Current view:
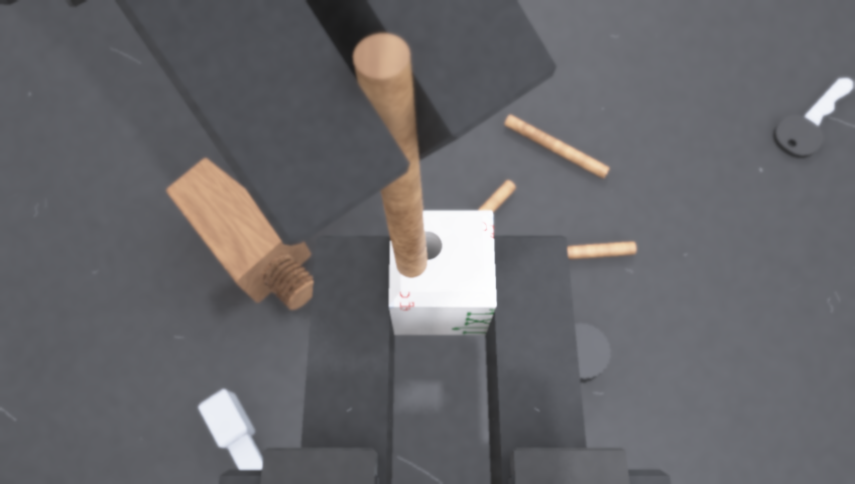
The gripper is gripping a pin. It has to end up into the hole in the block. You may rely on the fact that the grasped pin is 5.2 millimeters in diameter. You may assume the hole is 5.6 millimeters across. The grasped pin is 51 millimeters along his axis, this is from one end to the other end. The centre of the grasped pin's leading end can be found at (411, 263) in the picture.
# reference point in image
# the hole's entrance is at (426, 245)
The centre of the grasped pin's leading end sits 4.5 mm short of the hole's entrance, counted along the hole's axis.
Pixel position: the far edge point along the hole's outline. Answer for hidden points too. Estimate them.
(426, 230)
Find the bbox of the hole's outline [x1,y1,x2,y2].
[410, 230, 442, 260]
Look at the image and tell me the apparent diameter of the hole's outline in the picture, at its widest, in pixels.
32
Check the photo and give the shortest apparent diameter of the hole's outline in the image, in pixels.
30
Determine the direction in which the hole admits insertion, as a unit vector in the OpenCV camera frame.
[0.00, 0.36, 0.93]
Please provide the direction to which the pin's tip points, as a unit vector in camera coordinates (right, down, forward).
[0.03, 0.40, 0.92]
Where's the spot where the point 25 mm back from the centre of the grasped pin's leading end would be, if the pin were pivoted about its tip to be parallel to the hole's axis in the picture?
(407, 198)
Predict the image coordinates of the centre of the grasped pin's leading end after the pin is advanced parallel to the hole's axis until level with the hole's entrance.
(412, 272)
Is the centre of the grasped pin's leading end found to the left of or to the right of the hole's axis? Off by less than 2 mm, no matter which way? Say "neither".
Left
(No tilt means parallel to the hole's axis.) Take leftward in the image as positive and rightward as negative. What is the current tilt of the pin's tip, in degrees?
-2°
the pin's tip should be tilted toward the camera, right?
no
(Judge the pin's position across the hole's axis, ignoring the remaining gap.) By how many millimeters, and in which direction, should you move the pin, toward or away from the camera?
4.8 mm away from the camera
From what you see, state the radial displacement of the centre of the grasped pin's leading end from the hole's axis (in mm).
5.5
